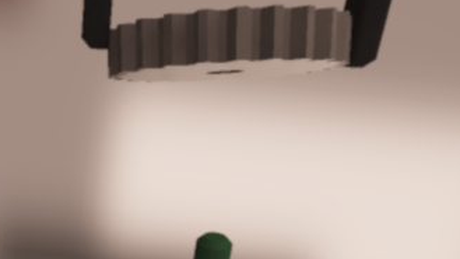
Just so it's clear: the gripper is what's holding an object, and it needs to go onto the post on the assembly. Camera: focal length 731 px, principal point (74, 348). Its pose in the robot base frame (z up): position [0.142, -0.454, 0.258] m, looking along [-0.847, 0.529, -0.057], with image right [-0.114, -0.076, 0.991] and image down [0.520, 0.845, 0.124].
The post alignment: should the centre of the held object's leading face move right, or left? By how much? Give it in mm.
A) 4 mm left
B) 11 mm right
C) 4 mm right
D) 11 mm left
C

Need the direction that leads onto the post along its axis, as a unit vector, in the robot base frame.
[0.00, 1.00, 0.02]

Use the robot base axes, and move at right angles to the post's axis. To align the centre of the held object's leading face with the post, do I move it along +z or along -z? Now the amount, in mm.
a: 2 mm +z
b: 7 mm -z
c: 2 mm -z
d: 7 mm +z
a

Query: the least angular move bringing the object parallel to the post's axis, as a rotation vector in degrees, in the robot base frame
[-7, 0, 15]

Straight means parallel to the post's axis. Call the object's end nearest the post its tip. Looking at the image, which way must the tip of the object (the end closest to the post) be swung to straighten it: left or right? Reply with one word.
left

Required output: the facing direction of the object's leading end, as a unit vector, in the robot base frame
[0.26, 0.95, 0.14]

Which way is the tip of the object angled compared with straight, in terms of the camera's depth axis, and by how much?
Toward the camera, 15°

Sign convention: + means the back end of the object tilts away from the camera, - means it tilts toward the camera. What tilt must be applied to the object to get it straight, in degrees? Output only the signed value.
-15

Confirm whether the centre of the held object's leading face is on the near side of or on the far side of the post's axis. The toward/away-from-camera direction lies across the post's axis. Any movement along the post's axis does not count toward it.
Far side
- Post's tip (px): (215, 236)
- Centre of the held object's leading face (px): (224, 72)
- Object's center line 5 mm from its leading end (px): (225, 46)
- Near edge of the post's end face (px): (214, 240)
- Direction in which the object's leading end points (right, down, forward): [0.04, 0.96, 0.27]
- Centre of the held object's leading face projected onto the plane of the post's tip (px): (202, 208)
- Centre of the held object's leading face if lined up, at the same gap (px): (240, 89)
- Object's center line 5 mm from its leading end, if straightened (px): (228, 46)
